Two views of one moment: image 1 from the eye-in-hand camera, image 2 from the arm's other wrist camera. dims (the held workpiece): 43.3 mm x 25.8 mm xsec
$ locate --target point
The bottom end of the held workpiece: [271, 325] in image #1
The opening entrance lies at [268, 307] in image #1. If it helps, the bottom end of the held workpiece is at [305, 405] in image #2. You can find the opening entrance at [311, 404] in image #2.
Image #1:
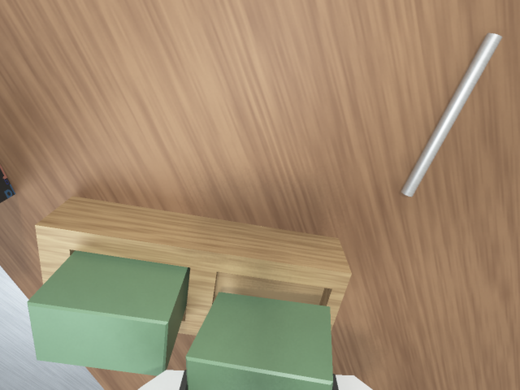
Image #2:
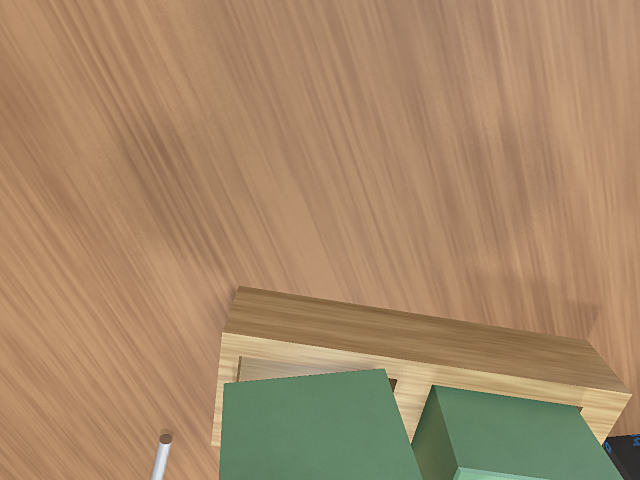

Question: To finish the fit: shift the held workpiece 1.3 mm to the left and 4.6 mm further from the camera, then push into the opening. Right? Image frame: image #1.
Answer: Not yet. That move goes the wrong way. Tilt the held workpiece's rear end 9° to the right and 7° further from the camera, pivoting on its leading end. Twist it 9° clockwise, as seen from its rear end. Shift the held workpiece 1.3 mm to the left and 4.6 mm nearer to the camera. Then push it straight in.

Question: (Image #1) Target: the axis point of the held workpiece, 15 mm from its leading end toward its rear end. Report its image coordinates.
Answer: [265, 353]

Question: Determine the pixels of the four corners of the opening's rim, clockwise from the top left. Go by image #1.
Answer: [216, 271], [332, 288], [315, 339], [209, 324]

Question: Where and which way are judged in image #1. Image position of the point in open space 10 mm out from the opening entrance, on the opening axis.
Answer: [268, 326]

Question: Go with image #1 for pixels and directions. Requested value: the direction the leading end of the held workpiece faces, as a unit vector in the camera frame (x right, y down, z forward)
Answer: [0.18, -0.30, 0.94]

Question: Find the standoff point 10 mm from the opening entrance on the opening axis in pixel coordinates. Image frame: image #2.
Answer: [309, 431]

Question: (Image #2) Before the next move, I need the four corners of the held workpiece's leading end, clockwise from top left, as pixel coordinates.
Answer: [226, 382], [381, 368], [373, 424], [233, 440]

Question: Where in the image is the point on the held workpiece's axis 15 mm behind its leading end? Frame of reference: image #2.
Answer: [312, 454]

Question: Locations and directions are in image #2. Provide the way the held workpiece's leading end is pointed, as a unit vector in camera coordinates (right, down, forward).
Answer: [-0.14, -0.52, 0.84]

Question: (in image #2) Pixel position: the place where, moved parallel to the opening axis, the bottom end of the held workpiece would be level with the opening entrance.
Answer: [306, 392]

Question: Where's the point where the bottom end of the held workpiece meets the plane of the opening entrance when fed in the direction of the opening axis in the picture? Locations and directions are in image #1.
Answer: [271, 316]
